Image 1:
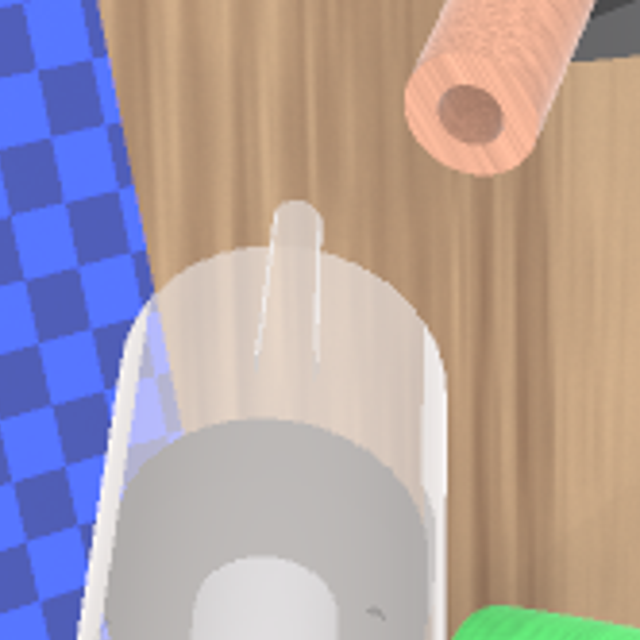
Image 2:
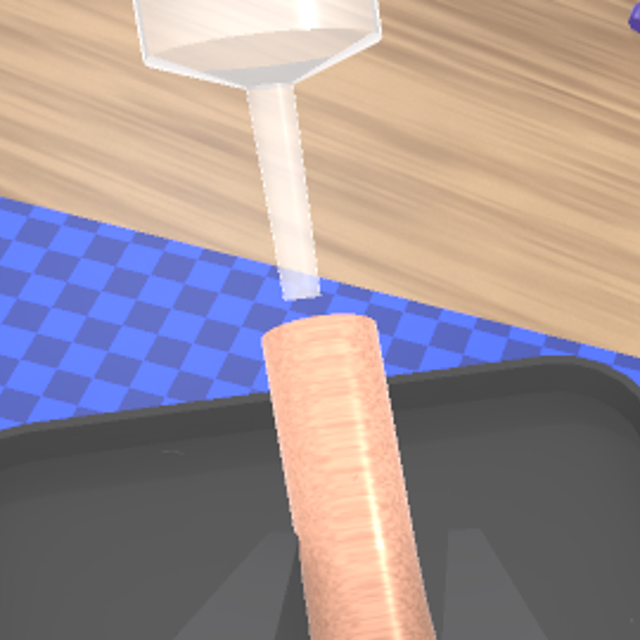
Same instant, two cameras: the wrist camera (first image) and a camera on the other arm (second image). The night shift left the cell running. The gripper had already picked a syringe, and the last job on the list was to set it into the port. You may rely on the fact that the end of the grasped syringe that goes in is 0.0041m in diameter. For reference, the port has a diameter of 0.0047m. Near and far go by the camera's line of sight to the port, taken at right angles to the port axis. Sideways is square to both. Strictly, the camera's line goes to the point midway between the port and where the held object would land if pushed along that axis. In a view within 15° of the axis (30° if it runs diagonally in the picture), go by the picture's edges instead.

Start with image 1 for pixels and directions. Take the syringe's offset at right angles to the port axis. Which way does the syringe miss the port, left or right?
left

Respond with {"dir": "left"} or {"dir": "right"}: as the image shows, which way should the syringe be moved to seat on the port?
{"dir": "right"}

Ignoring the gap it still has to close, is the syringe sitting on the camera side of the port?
No

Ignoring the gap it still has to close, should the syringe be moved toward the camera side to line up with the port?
Yes

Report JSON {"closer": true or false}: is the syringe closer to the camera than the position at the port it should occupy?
{"closer": false}

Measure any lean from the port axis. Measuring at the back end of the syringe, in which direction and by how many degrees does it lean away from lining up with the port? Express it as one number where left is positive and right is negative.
-11°

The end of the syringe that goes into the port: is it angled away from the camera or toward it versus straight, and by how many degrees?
Away from the camera, 14°

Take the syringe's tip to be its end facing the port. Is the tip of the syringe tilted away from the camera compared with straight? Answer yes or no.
yes
